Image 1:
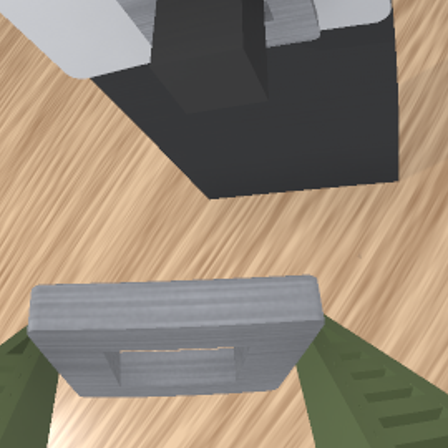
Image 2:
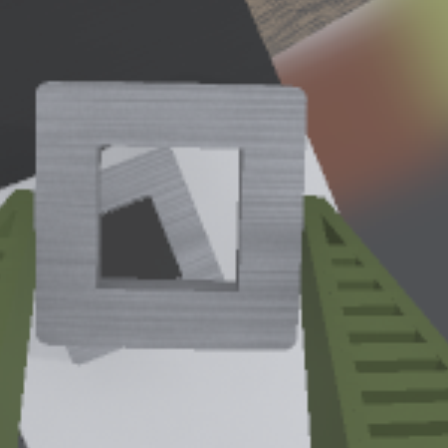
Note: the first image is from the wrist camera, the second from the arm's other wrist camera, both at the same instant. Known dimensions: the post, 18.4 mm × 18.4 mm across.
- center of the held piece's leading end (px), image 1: (176, 331)
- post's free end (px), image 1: (211, 84)
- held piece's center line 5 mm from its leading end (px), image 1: (177, 358)
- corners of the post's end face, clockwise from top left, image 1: (149, 67), (243, 47), (268, 101), (186, 114)
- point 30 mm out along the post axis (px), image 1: (207, 229)
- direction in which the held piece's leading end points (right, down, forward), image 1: [-0.03, -0.85, 0.52]
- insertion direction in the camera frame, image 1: [0.05, -0.95, 0.30]
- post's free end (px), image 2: (126, 252)
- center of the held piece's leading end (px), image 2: (169, 212)
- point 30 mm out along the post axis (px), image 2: (134, 247)
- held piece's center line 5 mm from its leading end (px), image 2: (168, 217)
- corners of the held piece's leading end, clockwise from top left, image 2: (42, 80), (300, 85), (290, 336), (42, 331)
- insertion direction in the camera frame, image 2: [-0.09, 0.17, 0.98]
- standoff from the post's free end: 47 mm
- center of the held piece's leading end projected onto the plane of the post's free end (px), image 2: (148, 228)
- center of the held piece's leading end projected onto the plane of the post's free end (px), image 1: (188, 97)
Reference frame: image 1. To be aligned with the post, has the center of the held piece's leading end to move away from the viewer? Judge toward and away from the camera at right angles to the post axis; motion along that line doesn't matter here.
no
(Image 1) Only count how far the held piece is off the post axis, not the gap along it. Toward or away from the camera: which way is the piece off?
Away from the camera
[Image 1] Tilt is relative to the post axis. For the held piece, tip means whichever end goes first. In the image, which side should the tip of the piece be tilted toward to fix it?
Right
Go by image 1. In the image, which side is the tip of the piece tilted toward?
Left
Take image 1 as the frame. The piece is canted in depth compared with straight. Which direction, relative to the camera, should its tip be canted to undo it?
Toward the camera
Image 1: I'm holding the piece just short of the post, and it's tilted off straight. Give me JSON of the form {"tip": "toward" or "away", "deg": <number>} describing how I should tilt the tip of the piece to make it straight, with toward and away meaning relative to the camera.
{"tip": "toward", "deg": 13.8}
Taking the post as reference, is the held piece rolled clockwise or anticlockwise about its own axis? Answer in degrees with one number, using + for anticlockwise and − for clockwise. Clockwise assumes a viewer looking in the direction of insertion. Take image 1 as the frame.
-22.6
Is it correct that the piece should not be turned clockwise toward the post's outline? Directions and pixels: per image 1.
Yes
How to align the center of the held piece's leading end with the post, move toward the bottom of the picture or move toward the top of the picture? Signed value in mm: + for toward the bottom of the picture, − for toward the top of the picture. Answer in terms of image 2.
5
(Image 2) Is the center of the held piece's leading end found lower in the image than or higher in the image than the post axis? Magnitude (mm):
5 mm higher
